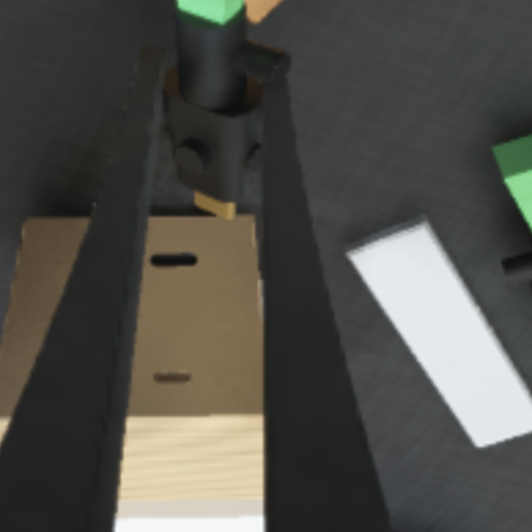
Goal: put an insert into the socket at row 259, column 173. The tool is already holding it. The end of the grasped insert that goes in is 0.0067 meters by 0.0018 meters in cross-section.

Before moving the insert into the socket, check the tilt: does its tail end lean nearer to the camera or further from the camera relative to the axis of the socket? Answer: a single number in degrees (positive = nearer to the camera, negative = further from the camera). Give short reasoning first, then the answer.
If it were straight, the insert would be seen about 46° from end-on
It's seen about 44° from end-on
Its tail end leans 46 - 44 = 2° nearer to the camera, so its tip points further from the camera
Answer: 2

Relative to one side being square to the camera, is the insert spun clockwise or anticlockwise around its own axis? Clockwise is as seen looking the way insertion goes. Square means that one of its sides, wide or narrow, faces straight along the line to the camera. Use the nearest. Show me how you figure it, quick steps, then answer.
Across its tip, its midline runs from [196, 199] to [234, 217]
Square to the camera, that would run from [192, 209] to [237, 208]
So it's rolled about 34° clockwise
Answer: Clockwise

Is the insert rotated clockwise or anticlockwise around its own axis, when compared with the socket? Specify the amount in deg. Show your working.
Across its tip, its midline runs from [196, 199] to [234, 217]
Matched to the socket, that would run from [192, 209] to [237, 208]
So it's rolled about 34° clockwise
Answer: 34° clockwise

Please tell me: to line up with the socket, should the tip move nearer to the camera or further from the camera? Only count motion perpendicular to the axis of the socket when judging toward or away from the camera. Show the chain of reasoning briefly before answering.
Tip at [215, 208], socket at [173, 259]
Gap along the axis ≈ 16.9 mm
Pushed straight in, it lands at [215, 288]
Its miss has a component of 29.0 px nearer to the camera
Scale that way ≈ 4.76 px/mm
Offset = 29.0 / 4.76 = 6.1 mm
Answer: Further

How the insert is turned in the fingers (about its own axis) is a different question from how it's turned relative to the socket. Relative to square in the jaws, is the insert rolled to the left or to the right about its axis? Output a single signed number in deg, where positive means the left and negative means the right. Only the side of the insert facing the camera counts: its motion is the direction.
31

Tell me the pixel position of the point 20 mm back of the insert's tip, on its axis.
[212, 104]

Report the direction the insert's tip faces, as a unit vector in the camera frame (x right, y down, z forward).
[0.03, 0.81, 0.58]

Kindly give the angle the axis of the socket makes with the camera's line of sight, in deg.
44

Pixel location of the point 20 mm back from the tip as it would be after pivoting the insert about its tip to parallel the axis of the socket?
[214, 100]

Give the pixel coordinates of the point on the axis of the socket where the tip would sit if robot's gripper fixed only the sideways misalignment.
[171, 181]
